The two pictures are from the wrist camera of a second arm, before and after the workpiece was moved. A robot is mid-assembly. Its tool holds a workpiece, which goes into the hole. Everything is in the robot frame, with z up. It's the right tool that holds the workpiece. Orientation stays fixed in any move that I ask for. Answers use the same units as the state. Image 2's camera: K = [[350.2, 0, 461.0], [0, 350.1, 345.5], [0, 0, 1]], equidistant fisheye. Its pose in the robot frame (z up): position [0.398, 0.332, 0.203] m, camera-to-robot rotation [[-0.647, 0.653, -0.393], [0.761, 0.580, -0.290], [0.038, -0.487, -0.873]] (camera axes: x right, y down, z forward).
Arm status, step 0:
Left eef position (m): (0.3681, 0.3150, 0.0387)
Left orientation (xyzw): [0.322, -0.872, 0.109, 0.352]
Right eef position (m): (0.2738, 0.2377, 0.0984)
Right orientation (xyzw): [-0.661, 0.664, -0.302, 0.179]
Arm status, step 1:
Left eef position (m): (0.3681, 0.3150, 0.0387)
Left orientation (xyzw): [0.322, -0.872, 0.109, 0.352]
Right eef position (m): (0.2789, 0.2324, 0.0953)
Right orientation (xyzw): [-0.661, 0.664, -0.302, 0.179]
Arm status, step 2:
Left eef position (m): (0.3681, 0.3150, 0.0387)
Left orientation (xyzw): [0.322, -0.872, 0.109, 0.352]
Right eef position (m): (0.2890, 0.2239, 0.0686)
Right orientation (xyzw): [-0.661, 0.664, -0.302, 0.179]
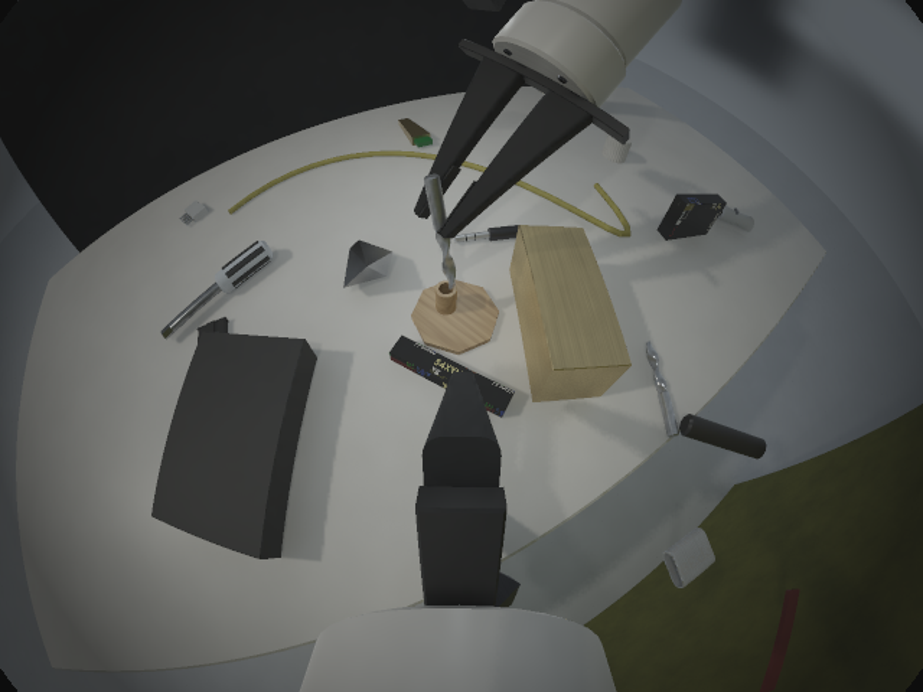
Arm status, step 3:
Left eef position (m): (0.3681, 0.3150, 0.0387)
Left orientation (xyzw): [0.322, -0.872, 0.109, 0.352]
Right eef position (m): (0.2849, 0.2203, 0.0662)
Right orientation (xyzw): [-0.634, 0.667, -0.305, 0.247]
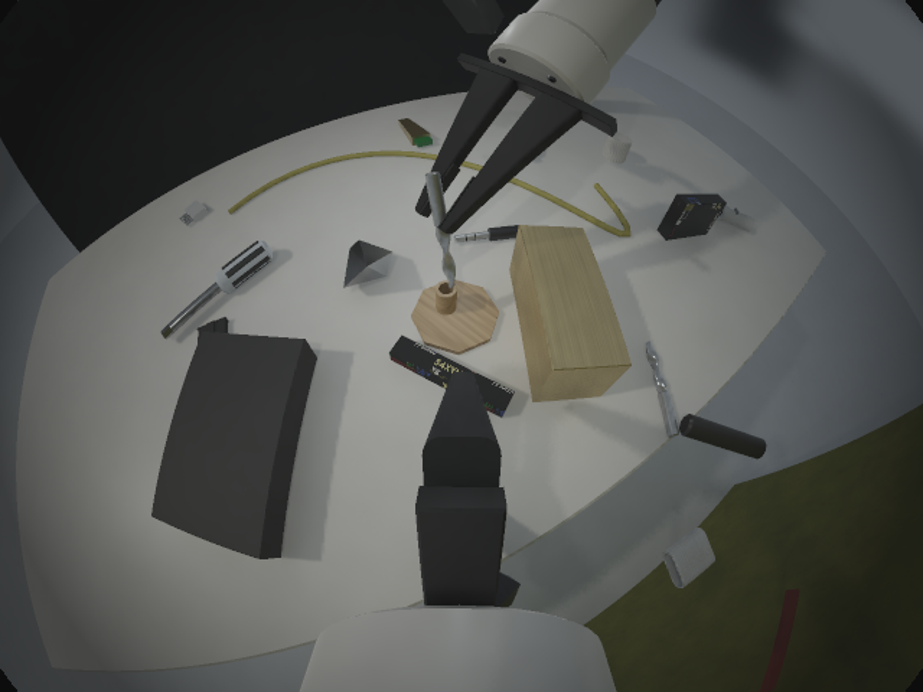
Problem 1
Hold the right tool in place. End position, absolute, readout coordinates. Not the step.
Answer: (0.2849, 0.2203, 0.0662)

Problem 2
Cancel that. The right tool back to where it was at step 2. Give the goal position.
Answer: (0.2890, 0.2239, 0.0686)
